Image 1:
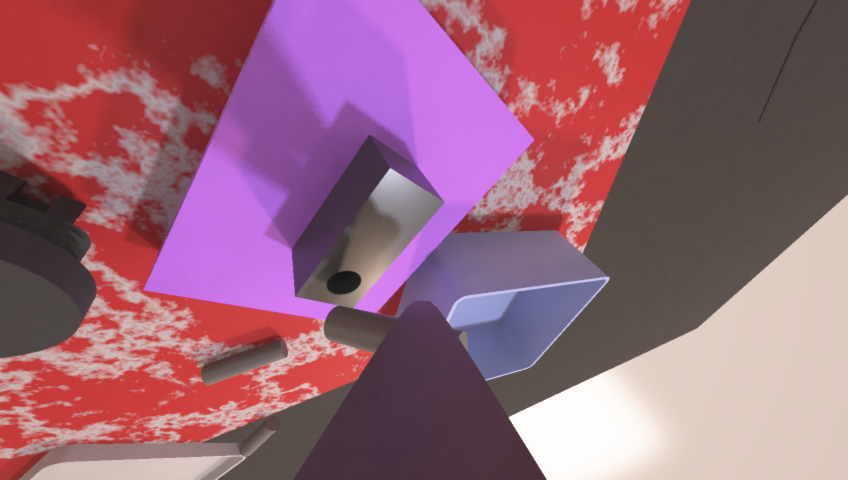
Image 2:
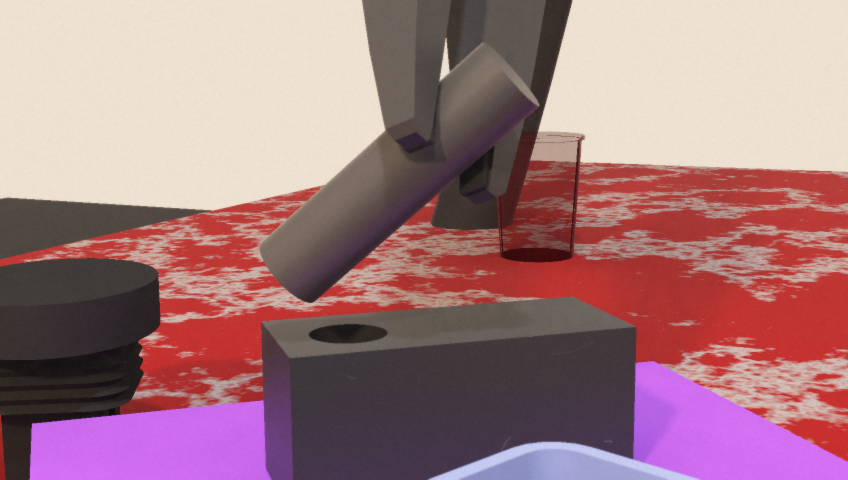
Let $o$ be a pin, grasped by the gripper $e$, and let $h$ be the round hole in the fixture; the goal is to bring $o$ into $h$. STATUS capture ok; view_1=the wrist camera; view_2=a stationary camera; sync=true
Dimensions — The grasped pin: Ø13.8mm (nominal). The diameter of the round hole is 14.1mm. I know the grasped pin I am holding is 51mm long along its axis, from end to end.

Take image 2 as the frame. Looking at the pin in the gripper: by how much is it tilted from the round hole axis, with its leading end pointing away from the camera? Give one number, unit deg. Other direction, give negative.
+17.6

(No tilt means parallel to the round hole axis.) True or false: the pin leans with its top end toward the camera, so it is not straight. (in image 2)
True

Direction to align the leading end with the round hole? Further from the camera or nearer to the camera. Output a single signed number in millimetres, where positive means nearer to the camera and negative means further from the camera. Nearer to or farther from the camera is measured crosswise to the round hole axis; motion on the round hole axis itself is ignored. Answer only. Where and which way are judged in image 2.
-2.8

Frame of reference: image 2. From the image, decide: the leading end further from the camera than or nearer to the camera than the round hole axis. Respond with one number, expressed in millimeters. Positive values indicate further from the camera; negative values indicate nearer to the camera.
-2.8
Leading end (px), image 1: (336, 323)
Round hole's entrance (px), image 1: (344, 283)
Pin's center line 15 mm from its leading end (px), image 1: (367, 330)
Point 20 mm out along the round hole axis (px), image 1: (353, 323)
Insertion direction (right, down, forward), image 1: [-0.34, -0.64, 0.69]
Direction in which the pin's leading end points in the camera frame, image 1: [-0.89, -0.07, 0.45]
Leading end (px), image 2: (288, 271)
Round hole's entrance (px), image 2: (348, 333)
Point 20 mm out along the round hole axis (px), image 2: (346, 222)
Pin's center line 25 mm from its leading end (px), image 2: (393, 178)
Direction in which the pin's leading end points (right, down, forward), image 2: [-0.73, 0.63, 0.25]
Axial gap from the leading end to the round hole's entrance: 12.1 mm
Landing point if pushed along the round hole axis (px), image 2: (290, 339)
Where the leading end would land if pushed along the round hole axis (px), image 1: (332, 299)

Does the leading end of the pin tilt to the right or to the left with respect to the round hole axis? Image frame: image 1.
Left

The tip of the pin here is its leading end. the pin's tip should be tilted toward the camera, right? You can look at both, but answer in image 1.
yes

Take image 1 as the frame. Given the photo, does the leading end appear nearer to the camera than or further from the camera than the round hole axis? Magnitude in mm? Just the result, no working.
Further, 8.6 mm

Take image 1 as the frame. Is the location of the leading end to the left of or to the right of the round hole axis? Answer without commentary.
Left

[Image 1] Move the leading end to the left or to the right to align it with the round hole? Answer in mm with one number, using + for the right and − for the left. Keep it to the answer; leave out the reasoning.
+6.1
